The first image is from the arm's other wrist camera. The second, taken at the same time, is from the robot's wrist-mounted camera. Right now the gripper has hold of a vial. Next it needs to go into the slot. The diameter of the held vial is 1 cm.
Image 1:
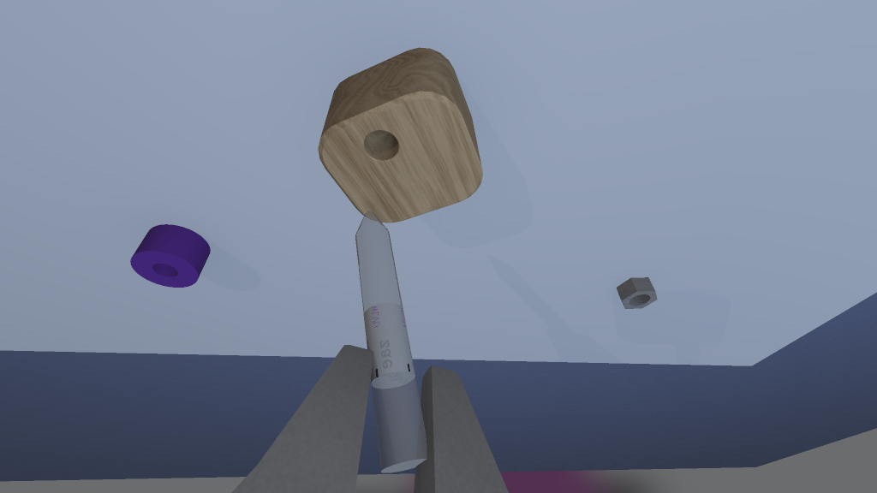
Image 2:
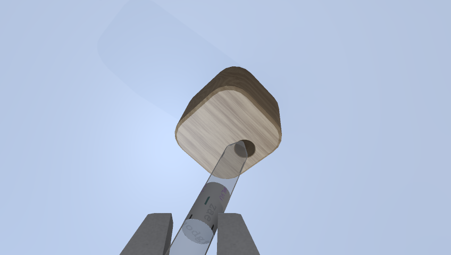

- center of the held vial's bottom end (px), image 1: [369, 213]
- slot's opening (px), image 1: [381, 146]
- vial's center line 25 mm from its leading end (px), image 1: [379, 280]
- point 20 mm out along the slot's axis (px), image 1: [377, 187]
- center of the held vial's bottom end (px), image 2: [241, 143]
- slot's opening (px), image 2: [244, 148]
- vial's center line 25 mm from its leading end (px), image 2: [224, 176]
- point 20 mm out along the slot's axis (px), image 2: [242, 172]
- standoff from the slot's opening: 16.7 mm
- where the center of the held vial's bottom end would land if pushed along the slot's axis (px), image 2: [243, 125]
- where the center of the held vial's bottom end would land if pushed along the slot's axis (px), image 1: [373, 179]

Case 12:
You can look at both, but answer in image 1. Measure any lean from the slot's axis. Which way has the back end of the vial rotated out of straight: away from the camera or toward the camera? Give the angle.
Away from the camera, 2°

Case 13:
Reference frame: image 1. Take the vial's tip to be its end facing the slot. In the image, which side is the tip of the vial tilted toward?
Left

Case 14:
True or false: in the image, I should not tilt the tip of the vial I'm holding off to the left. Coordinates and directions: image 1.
True

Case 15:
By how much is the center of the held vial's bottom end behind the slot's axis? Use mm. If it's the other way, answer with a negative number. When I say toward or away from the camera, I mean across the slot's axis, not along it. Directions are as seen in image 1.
13.6

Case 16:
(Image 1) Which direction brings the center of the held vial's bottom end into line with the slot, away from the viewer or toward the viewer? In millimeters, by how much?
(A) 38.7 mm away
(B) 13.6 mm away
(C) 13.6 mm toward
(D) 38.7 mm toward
C
